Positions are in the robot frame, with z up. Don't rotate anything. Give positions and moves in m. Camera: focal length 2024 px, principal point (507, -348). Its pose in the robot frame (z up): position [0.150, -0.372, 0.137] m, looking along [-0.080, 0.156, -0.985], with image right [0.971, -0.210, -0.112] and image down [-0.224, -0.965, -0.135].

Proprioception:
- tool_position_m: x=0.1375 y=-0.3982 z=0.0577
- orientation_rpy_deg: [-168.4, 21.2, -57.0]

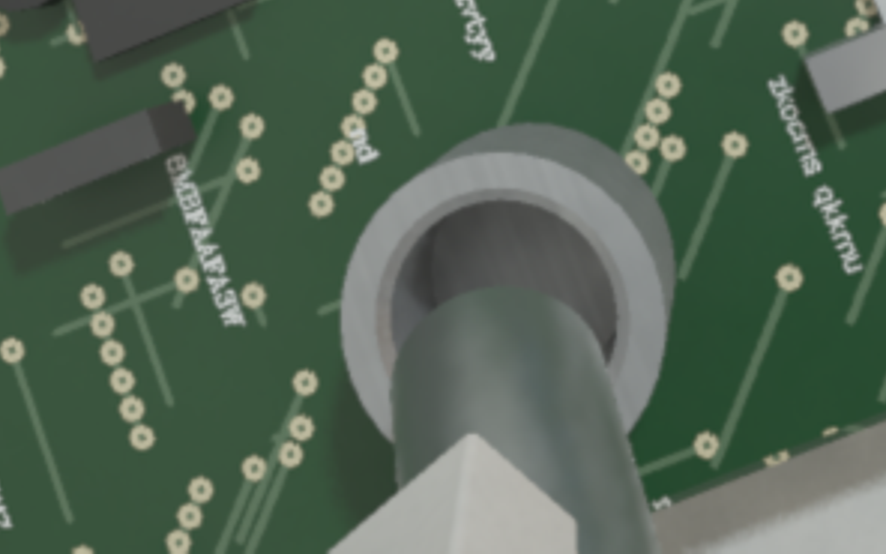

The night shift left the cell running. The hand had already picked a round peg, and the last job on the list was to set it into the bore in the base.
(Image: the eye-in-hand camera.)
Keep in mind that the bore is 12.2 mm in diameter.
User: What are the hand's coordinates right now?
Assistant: x=0.1375 y=-0.3982 z=0.0577
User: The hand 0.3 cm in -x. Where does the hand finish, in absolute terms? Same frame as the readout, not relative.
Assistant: x=0.1345 y=-0.3982 z=0.0577
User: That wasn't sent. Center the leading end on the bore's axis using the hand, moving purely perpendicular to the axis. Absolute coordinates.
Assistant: x=0.1369 y=-0.3966 z=0.0577
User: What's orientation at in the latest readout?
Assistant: [-168.4, 21.2, -57.0]
